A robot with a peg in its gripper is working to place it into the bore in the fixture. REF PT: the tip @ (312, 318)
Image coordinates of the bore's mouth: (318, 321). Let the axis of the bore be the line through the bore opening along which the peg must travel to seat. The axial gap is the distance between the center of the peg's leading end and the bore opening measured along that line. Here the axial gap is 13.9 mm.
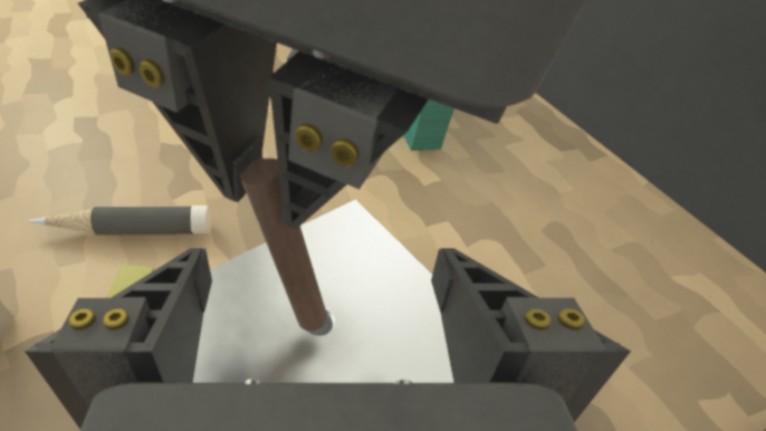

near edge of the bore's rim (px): (315, 334)
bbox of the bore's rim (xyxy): [303, 309, 333, 335]
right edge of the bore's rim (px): (333, 324)
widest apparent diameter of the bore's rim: 30 px
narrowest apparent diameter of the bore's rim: 26 px
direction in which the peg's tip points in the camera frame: [0.21, 0.65, 0.73]
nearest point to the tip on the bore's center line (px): (322, 305)
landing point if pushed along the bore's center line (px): (309, 334)
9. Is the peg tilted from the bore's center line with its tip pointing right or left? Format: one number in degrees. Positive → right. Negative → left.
19
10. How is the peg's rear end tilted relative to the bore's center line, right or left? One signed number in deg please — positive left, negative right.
19
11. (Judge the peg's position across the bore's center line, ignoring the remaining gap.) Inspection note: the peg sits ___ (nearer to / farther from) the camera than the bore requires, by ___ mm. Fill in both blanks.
Nearer to, 7 mm
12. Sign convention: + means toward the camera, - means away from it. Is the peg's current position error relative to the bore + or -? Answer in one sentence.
The error is +.
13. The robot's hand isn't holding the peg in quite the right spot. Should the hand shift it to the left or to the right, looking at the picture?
It should shift it to the right.
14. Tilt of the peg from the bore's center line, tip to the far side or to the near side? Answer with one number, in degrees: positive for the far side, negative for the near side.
-3
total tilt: 19°
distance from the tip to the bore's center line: 8 mm
